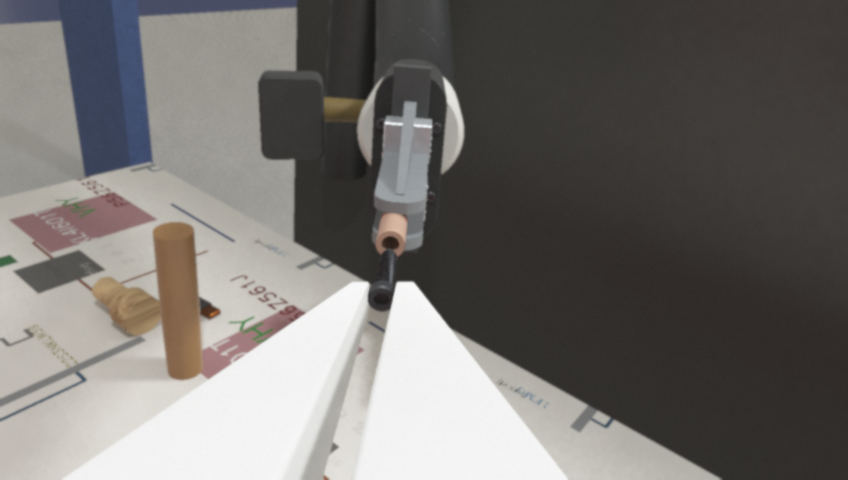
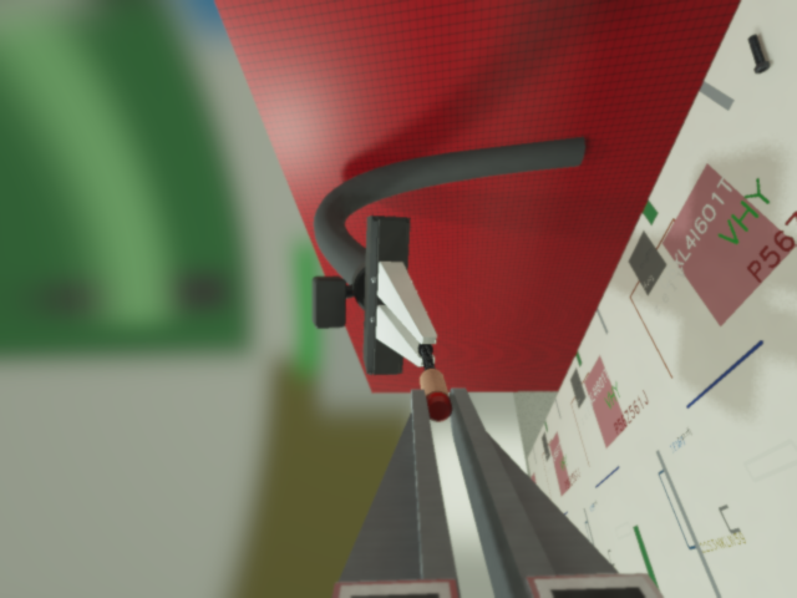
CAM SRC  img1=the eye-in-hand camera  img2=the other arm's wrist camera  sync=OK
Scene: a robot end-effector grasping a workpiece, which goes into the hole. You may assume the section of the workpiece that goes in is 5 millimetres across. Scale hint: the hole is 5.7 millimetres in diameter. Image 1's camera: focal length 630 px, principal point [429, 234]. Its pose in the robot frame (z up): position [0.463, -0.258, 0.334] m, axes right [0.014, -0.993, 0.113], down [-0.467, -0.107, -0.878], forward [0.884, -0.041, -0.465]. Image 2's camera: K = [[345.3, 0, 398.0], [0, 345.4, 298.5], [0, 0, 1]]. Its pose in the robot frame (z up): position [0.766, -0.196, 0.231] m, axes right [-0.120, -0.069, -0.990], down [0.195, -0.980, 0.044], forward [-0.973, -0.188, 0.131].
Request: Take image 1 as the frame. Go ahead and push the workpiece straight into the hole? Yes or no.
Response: Yes. It's lined up and straight, so guide it straight in.
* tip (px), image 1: [389, 256]
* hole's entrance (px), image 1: [390, 244]
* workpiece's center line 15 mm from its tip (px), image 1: [385, 277]
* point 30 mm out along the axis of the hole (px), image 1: [383, 285]
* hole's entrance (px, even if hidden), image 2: [431, 380]
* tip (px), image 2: [430, 371]
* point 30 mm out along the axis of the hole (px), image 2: [426, 353]
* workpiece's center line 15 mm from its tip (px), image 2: [427, 358]
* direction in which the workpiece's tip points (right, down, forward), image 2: [0.00, 0.19, -0.98]
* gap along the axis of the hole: 9 mm
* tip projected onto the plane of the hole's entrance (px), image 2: [432, 380]
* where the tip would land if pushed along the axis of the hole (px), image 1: [390, 244]
